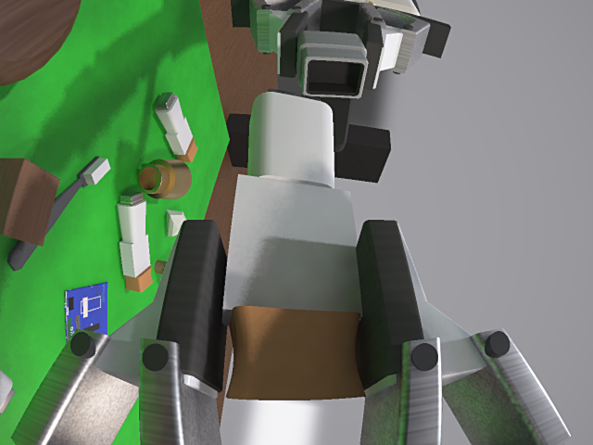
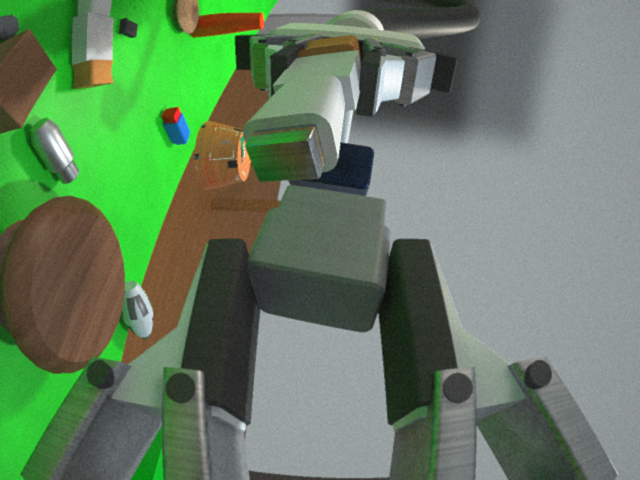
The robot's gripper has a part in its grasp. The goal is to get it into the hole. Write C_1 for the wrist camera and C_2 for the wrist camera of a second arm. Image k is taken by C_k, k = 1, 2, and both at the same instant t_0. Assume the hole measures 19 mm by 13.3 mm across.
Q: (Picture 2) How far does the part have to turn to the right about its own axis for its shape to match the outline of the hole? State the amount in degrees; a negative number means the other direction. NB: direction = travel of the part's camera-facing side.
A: 12
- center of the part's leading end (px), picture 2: (281, 162)
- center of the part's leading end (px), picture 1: (290, 106)
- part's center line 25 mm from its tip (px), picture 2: (303, 117)

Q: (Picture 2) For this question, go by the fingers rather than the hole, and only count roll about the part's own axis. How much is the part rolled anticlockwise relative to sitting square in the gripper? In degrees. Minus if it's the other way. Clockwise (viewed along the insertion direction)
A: -13

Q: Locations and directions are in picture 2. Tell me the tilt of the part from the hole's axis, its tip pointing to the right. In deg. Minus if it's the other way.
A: 1

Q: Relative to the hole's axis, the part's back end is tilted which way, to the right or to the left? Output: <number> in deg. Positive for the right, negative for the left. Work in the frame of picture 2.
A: -1
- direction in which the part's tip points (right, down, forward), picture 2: [-0.19, 0.76, -0.62]

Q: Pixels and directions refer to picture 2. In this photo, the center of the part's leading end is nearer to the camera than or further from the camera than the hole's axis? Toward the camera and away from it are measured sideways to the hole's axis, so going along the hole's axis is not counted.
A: nearer
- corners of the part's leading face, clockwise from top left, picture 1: (269, 88), (319, 98), (309, 124), (262, 115)
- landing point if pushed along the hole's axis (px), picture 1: (289, 90)
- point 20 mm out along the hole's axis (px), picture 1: (342, 108)
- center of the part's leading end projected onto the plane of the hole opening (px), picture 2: (267, 190)
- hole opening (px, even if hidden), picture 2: (335, 217)
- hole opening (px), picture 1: (334, 78)
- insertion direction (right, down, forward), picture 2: [-0.22, 0.76, -0.62]
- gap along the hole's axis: 11 mm
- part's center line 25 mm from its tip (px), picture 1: (290, 155)

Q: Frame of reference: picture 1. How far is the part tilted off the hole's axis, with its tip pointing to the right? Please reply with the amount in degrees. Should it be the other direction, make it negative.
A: 1
